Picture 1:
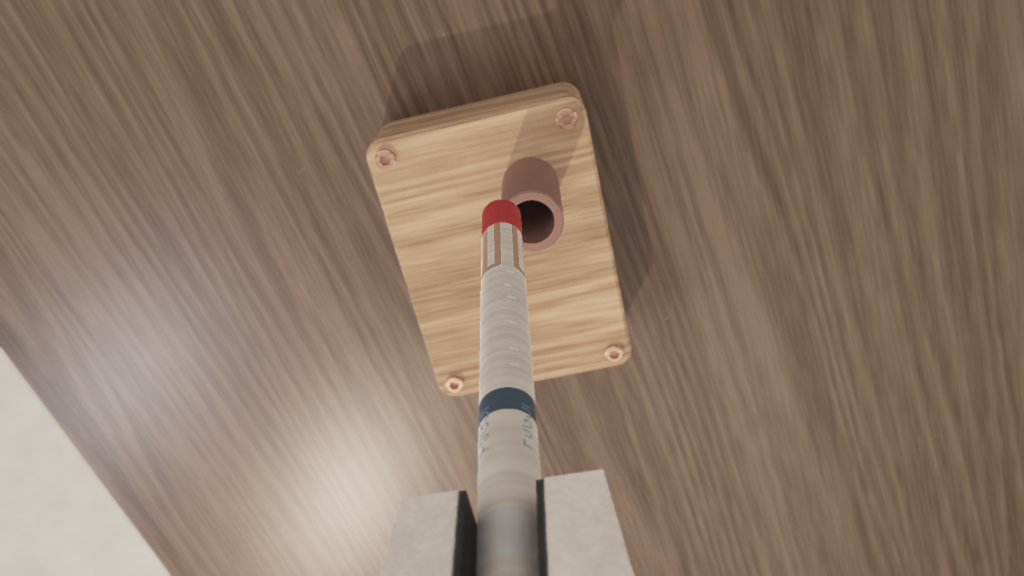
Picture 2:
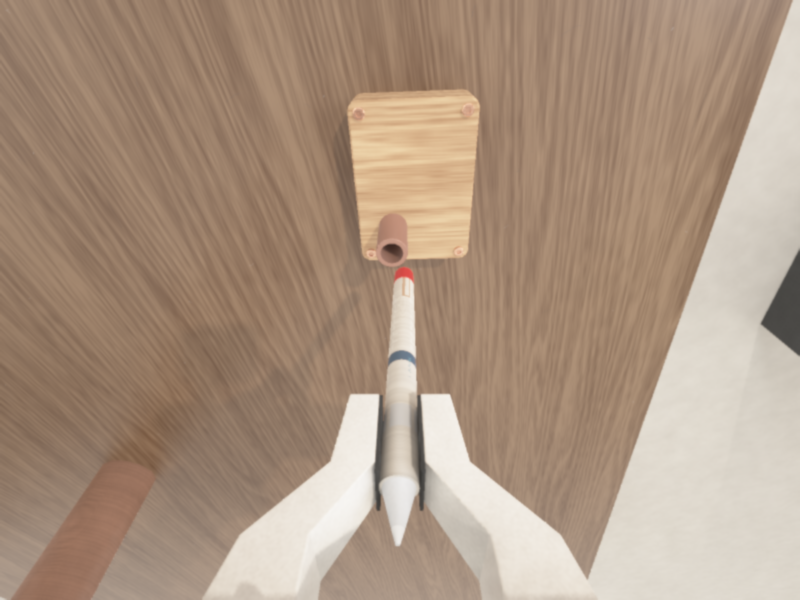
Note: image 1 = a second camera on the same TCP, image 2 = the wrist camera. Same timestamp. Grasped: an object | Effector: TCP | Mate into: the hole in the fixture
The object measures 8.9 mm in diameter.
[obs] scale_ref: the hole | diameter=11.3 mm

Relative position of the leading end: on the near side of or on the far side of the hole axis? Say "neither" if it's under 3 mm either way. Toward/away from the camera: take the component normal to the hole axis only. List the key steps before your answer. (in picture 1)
Picture 1: leading end at (501, 214), hole at (531, 222)
Picture 2: leading end at (403, 274), hole at (391, 253)
Let g be the gap along the axis, d the offset away from picture 1's camera, and s the offset to the right in picture 1
s ≈ -7.2 mm
In picture 1 it looks -1.9 mm out along the axis: 0.34 g + 0.94 d + 0.05 s = -1.9
In picture 2 it looks 9.9 mm out along the axis: 0.49 g - 0.86 d - 0.14 s = 9.9
Solving: g = 9.3 mm, d = -5.0 mm
So: Near side
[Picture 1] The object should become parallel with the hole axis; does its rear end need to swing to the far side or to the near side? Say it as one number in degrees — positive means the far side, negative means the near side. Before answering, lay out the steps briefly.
If it were straight, the object would be seen about 19° from end-on
It's seen about 27° from end-on
Its rear end leans 27 - 19 = 8° to the far side, so its leading end points to the near side
So: -8
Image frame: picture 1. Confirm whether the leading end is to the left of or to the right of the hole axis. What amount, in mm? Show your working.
Leading end at (501, 214), hole at (531, 222)
Gap along the axis ≈ 9.4 mm
Pushed straight in, it lands at (502, 201)
Its miss has a component of 29.7 px left
Scale that way ≈ 4.13 px/mm
Offset = 29.7 / 4.13 = 7.2 mm
So: Left, 7.2 mm
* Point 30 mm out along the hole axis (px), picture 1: (532, 271)
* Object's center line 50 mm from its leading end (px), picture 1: (505, 344)
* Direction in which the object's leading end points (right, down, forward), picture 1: [-0.03, -0.53, 0.85]
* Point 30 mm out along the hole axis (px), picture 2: (390, 287)
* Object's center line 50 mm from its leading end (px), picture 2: (402, 332)
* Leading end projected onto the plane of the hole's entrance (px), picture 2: (403, 264)
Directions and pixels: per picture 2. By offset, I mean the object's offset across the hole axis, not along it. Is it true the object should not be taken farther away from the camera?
Yes
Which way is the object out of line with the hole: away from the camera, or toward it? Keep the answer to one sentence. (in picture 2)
It is out of line away from the camera.
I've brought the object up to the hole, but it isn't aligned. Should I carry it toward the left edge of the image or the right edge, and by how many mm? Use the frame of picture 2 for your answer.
The left edge, 6.1 mm
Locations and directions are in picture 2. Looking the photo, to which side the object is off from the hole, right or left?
Right
